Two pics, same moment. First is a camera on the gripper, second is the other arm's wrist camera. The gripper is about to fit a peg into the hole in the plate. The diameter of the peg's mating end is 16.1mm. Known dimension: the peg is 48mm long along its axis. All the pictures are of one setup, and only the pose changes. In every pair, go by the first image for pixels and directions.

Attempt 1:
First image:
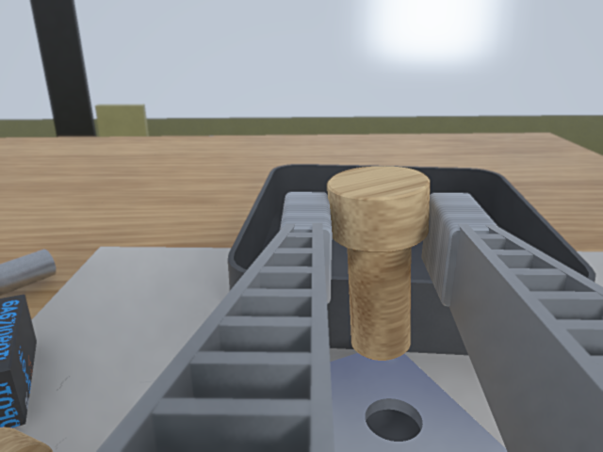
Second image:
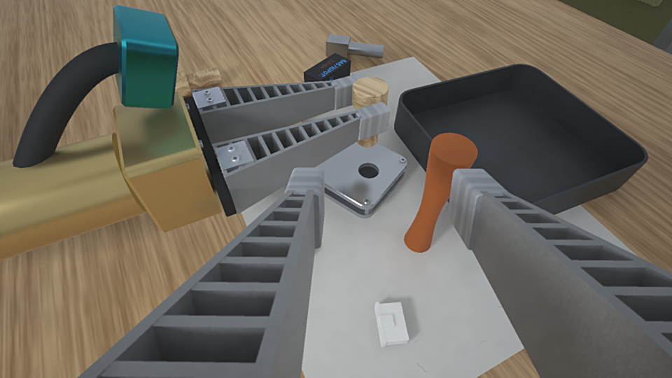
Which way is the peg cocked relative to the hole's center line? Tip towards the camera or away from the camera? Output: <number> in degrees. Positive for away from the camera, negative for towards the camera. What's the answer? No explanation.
1

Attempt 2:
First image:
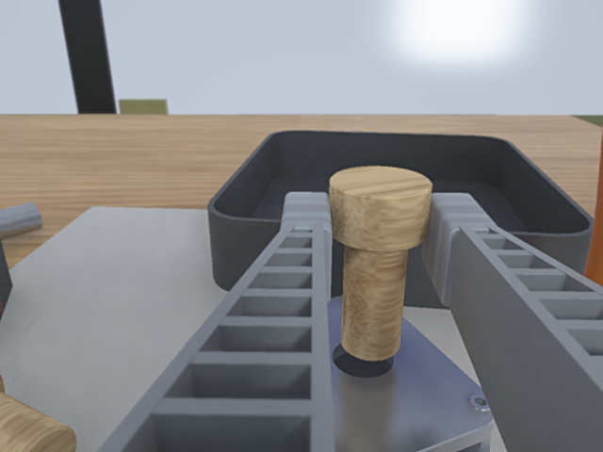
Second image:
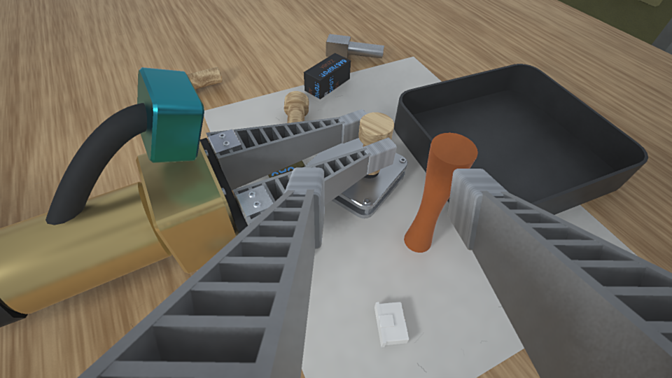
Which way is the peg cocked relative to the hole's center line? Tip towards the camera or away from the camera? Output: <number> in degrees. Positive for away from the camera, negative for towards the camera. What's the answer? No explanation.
0

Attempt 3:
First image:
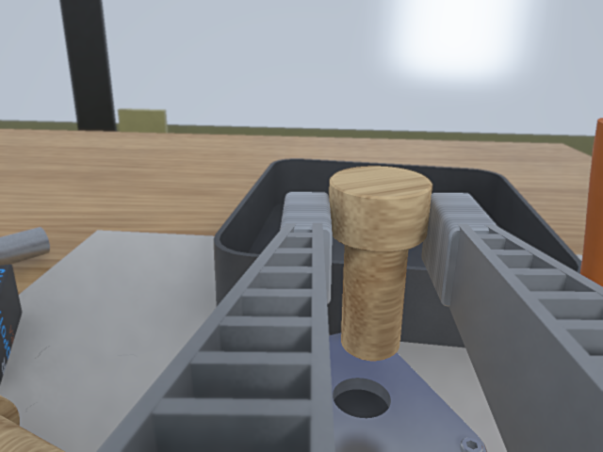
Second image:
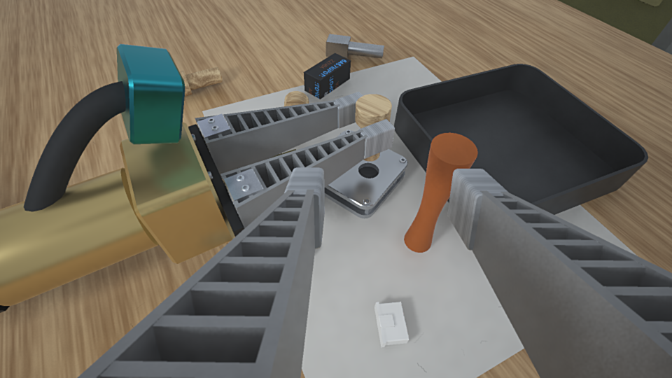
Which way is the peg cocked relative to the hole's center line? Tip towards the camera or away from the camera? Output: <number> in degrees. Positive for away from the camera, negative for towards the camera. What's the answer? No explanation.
2

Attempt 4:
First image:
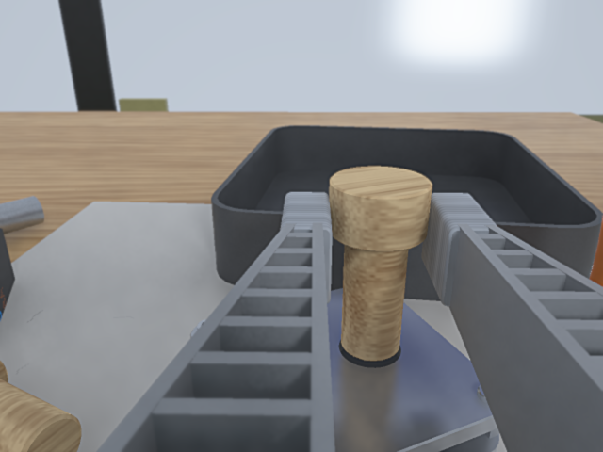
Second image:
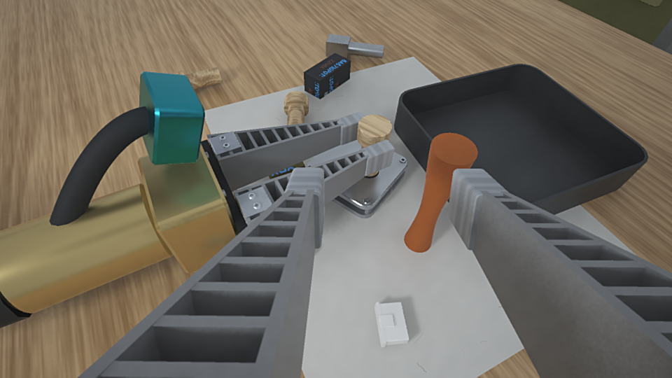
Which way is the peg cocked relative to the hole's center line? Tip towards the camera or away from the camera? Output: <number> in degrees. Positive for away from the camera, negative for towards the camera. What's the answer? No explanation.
0
